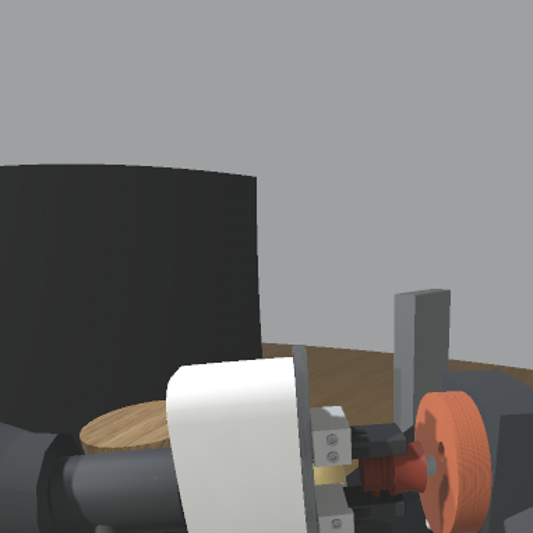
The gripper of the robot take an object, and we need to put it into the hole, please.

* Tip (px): (433, 465)
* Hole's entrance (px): (441, 451)
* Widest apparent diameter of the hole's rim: 20 px
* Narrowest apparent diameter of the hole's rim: 6 px
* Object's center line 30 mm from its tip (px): (375, 470)
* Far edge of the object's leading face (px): (430, 465)
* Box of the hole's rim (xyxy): [438, 441, 444, 461]
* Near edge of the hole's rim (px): (444, 451)
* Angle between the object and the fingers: 0°
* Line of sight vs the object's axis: 74°
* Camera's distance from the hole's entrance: 25.1 cm
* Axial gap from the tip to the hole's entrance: 6.0 mm
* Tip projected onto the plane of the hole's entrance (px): (444, 464)
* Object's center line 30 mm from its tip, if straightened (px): (375, 470)
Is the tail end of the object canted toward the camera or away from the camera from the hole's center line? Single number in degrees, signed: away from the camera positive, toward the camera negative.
0
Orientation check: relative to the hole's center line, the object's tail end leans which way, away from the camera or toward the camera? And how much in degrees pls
0°
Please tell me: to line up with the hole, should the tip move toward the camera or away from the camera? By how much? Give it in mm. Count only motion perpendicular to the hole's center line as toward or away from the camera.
Unclear from this view: somewhere between 1.0 mm toward and 10.0 mm away. A closer look or another angle would help.
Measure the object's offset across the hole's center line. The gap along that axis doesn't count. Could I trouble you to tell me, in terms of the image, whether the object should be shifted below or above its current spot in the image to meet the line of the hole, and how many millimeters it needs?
Above, 6.8 mm
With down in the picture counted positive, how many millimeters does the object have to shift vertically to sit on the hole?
-6.8 mm
